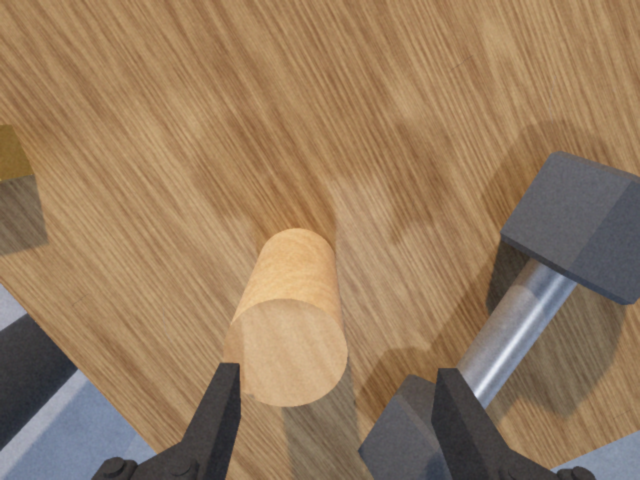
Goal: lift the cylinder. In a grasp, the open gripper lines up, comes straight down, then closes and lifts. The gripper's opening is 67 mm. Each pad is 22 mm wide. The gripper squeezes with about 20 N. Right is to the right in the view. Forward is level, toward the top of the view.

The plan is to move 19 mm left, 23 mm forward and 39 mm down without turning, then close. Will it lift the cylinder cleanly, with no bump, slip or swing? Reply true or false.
true

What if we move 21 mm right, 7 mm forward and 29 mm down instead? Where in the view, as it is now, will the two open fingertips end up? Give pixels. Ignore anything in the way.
[303, 329] and [465, 333]

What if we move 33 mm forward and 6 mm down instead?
[237, 296] and [437, 302]

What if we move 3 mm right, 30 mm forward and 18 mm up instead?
[232, 343] and [470, 349]

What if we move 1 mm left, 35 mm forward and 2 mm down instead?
[231, 295] and [438, 301]

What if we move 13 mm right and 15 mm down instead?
[282, 364] and [457, 369]

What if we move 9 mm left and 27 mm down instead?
[231, 348] and [395, 352]
